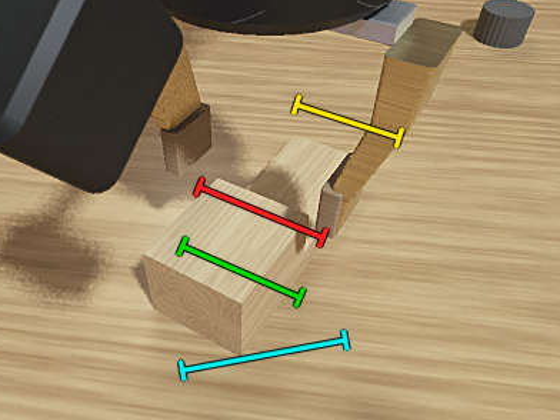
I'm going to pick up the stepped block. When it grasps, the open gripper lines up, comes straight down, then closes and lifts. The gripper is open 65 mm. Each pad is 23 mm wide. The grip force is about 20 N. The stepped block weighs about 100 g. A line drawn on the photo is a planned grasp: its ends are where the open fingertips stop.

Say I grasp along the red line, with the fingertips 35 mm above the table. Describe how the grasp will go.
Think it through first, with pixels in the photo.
Open fingertips: [199, 186] and [322, 237]
Way in: clear.
The fingers overlap it by 4 mm from their tips.
Width at the pads: 47 mm
Once gripped, the pads press on it head-on.
Weight: about 100 g
Center of mass: [256, 237], 4 mm horizontally from the middle of where it's gripped
The pads can hold that.
Answer: It's held firmly, and lifts cleanly.
